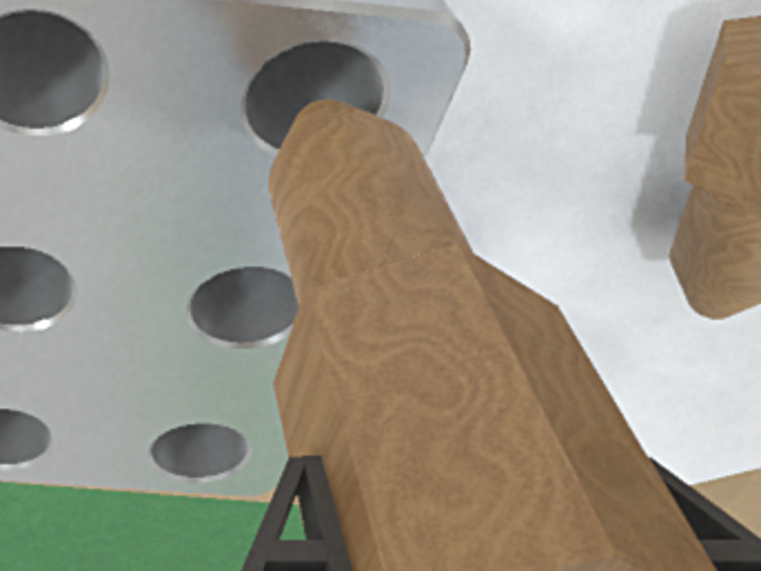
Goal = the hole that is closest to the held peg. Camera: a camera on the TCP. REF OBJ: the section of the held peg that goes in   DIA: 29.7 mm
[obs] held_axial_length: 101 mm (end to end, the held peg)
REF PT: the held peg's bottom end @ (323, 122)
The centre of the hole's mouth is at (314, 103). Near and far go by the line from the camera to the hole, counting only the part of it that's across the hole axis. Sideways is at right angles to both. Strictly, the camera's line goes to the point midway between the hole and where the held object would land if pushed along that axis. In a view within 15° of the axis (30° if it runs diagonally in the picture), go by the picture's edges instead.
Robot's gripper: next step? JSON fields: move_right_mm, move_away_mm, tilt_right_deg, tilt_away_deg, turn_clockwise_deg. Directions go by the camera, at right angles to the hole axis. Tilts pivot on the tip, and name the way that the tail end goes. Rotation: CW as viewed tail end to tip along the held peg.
{"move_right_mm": -0.3, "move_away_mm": 0.2, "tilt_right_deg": 0, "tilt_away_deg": 0, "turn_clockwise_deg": 0}
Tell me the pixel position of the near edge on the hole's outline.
(294, 49)
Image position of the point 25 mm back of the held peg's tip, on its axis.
(353, 201)
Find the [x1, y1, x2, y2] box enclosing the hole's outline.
[246, 44, 384, 156]
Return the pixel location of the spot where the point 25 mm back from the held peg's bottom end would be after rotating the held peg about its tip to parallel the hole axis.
(353, 201)
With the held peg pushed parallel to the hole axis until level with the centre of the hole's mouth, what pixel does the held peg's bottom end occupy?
(315, 102)
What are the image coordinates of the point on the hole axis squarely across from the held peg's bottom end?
(322, 123)
